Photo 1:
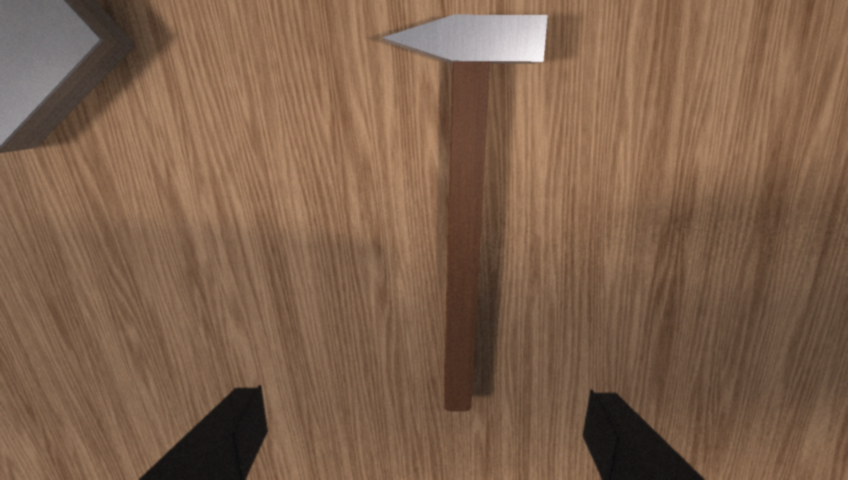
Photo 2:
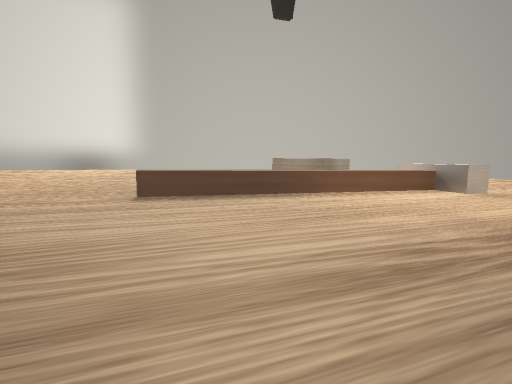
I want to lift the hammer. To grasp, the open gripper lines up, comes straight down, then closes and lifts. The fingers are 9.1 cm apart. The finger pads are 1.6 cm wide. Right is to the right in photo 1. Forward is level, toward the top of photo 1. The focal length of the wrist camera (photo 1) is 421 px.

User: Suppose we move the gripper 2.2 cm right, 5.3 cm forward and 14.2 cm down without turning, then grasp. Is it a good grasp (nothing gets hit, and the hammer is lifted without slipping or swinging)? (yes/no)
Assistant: yes

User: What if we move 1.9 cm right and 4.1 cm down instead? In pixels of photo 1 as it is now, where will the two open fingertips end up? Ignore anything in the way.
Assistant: (354, 331) and (597, 334)

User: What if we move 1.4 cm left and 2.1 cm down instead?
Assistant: (246, 363) and (521, 367)

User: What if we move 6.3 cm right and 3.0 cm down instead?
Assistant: (476, 349) and (737, 352)

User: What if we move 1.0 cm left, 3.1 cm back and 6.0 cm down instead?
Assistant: (299, 369) and (505, 372)

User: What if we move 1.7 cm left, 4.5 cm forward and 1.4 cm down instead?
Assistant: (201, 243) and (526, 248)

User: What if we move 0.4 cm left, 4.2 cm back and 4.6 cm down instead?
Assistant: (307, 412) and (524, 415)

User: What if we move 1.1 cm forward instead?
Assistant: (260, 377) and (590, 381)
